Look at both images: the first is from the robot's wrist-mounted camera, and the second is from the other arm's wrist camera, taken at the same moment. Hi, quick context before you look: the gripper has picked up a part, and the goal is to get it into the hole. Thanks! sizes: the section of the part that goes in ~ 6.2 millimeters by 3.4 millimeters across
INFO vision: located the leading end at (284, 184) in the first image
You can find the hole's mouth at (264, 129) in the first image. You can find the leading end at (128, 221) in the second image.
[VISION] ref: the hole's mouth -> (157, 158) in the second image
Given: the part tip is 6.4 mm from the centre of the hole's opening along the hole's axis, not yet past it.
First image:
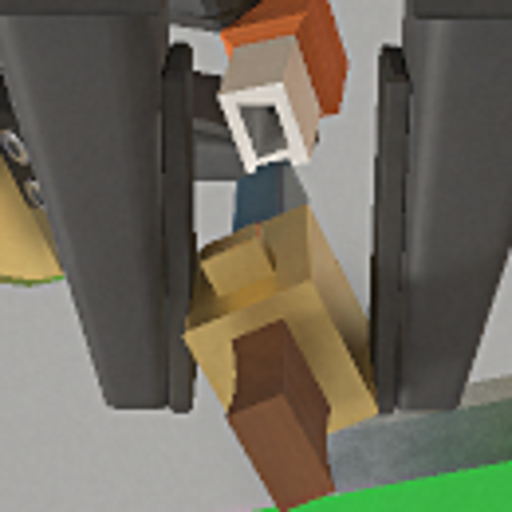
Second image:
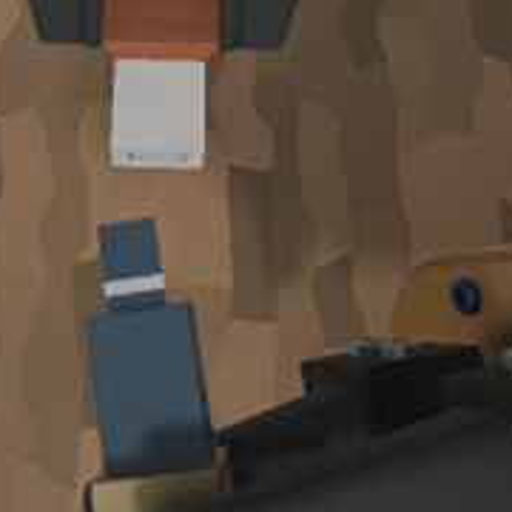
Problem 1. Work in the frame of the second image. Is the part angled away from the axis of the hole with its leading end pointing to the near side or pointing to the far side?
Near side
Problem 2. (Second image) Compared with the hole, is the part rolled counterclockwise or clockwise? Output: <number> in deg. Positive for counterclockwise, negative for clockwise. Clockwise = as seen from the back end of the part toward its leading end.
8.8
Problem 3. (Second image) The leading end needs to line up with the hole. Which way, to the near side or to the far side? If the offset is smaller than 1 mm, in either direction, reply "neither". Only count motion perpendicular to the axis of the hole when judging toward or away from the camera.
Near side
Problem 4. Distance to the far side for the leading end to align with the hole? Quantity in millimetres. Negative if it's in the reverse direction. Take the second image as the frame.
-2
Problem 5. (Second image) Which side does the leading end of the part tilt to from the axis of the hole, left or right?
Left
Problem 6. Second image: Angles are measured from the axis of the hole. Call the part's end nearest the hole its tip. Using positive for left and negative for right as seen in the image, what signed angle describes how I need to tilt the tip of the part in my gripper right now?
-10.2°
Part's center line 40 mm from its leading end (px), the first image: (282, 386)
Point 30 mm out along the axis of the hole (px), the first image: (213, 315)
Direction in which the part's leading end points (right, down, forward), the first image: [0.00, -0.43, 0.90]
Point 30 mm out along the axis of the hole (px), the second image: (149, 471)
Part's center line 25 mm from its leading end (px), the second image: (162, 478)
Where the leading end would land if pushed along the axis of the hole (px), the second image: (130, 162)
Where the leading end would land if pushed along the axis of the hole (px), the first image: (292, 149)
